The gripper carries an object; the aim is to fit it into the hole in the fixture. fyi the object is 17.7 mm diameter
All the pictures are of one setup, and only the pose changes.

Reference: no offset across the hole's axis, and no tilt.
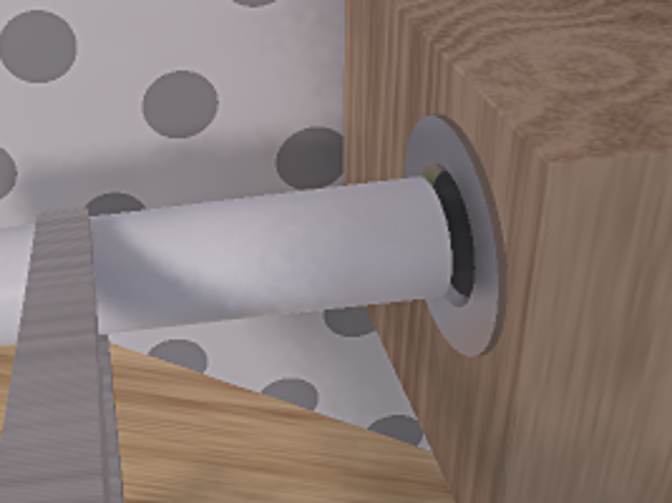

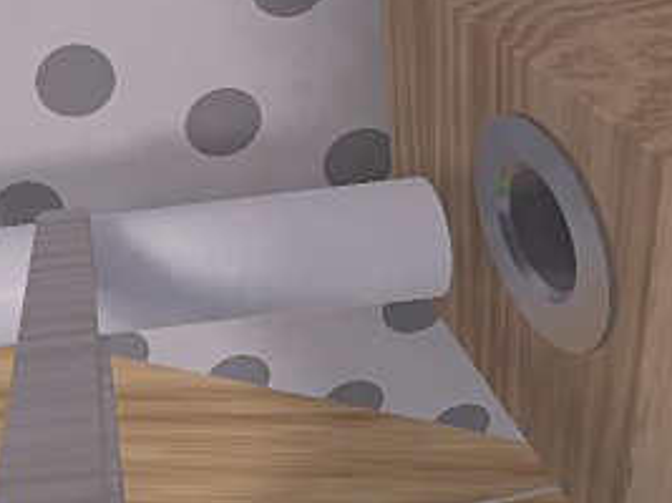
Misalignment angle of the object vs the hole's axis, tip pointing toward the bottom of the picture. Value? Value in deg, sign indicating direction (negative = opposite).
7
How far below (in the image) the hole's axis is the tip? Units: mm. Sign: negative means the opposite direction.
-2.8
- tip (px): (428, 236)
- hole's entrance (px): (532, 231)

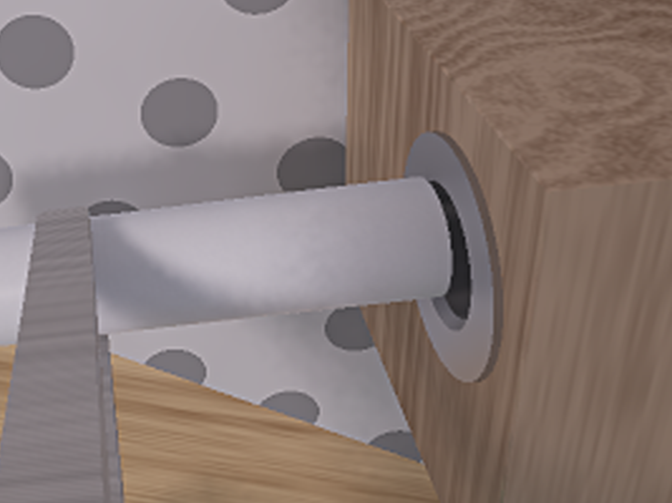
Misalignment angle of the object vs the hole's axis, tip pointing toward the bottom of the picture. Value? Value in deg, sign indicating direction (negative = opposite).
-1
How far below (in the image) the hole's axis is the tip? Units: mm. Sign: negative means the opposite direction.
-2.8
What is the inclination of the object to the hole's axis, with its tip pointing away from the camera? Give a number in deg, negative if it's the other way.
1
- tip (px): (428, 236)
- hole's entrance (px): (441, 254)

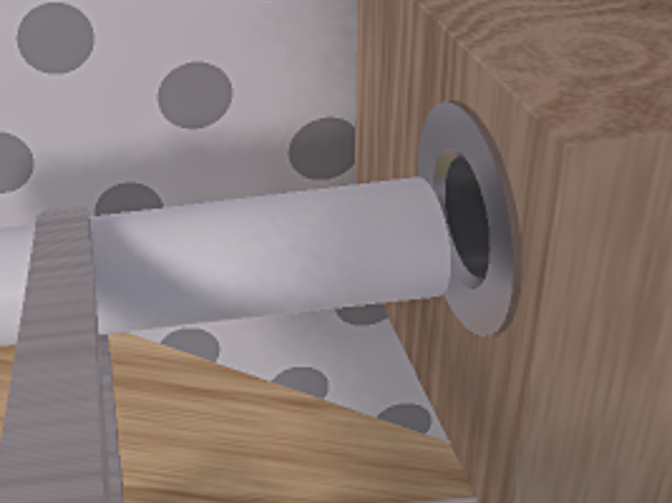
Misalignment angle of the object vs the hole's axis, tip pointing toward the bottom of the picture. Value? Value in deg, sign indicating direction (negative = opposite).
0
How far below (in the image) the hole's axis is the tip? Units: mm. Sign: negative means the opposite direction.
2.1
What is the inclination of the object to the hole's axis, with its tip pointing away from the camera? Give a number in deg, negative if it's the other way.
1
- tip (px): (426, 236)
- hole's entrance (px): (459, 217)

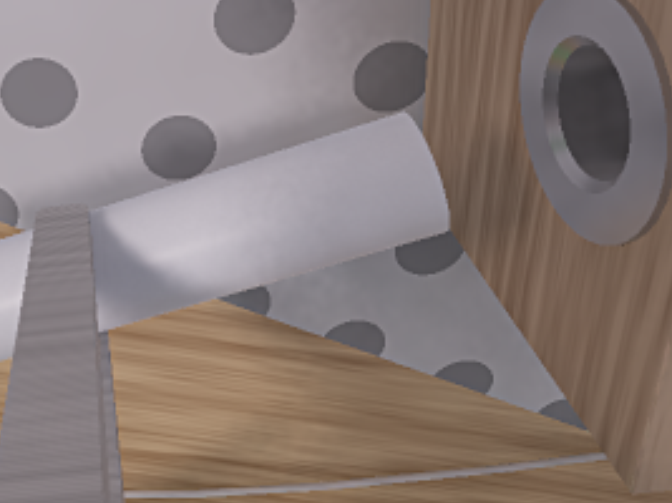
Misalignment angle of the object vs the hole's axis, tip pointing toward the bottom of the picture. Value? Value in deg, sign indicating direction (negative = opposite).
-10
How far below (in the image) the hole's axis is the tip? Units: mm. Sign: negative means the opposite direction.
5.0
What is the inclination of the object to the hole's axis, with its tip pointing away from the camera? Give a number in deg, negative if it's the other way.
-7
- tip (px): (423, 171)
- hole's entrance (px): (582, 114)

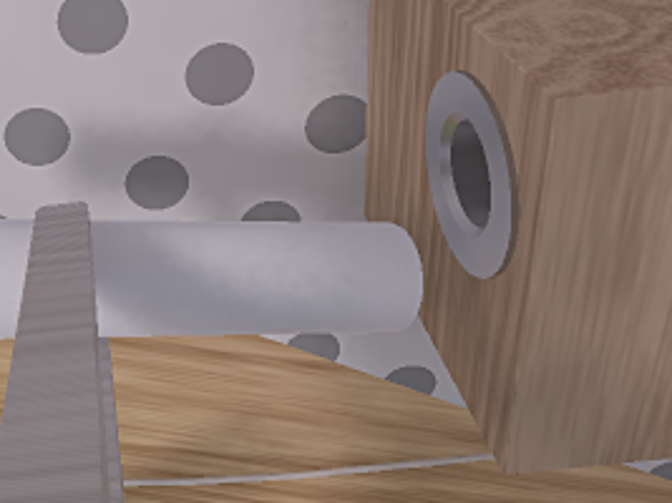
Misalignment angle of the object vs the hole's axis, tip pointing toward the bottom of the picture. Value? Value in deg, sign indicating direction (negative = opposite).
7
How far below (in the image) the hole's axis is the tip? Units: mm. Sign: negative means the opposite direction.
15.4
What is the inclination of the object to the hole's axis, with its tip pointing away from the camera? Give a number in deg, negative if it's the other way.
17
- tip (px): (390, 277)
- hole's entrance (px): (463, 174)

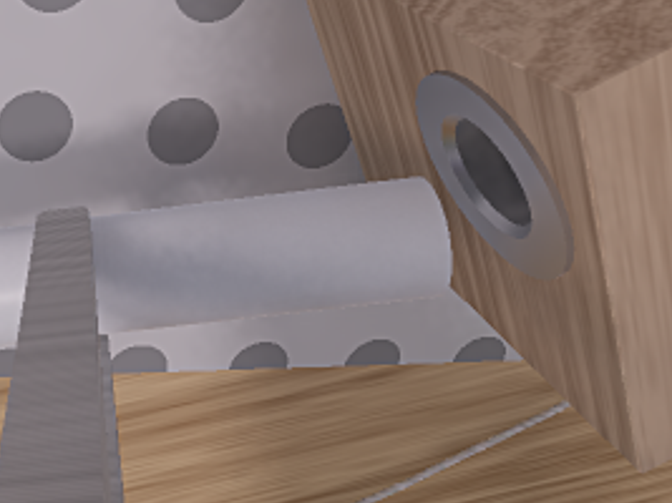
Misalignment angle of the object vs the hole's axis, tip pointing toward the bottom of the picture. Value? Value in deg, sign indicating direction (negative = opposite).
20
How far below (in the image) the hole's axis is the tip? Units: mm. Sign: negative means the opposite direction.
4.1
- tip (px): (428, 236)
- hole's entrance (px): (483, 176)

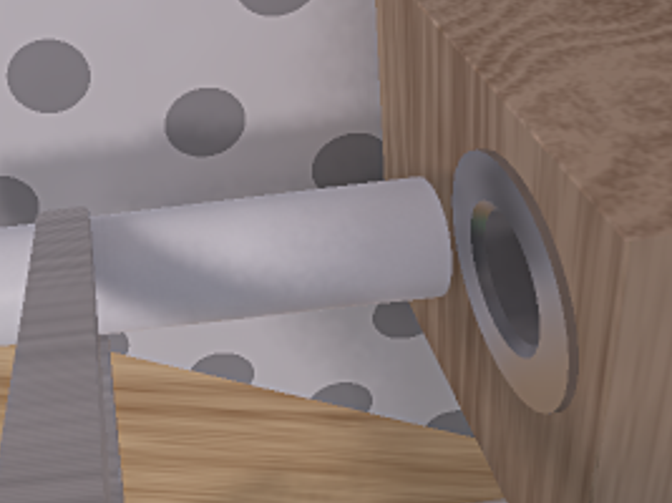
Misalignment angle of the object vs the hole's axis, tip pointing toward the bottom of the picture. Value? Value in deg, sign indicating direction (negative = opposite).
4
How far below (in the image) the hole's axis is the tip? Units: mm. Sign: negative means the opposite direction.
-7.5
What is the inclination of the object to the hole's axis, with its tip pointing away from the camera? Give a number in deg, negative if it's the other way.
4
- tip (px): (428, 236)
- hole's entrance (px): (502, 278)
